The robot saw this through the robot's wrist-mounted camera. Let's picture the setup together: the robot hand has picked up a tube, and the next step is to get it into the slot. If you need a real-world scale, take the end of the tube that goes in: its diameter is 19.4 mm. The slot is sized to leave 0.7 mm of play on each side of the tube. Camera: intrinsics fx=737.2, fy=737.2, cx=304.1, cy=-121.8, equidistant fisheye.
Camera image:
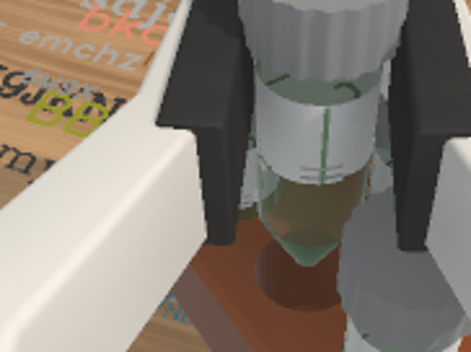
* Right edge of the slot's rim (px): (359, 270)
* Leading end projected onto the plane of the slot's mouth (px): (306, 266)
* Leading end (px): (307, 257)

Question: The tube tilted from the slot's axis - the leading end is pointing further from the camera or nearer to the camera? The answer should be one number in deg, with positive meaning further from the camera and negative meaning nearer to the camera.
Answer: +1
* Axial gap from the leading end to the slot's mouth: 3 mm

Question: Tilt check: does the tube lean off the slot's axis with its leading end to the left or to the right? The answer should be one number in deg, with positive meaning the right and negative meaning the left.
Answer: -1
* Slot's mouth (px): (307, 269)
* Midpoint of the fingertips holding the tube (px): (322, 47)

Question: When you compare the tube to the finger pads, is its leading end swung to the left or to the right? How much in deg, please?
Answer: Left, 1°
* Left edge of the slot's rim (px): (255, 266)

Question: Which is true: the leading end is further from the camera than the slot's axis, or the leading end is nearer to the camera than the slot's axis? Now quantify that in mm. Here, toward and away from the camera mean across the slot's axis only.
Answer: Further, 1 mm
